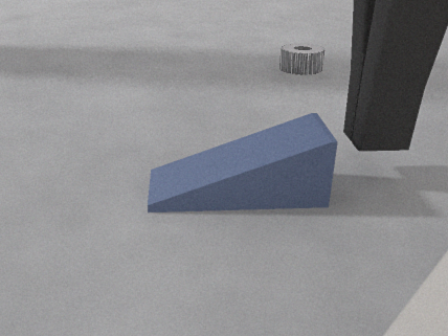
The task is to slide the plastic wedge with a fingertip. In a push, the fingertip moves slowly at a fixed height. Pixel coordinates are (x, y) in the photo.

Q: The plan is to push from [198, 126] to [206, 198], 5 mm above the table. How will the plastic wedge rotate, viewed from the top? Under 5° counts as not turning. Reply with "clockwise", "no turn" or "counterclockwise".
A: counterclockwise
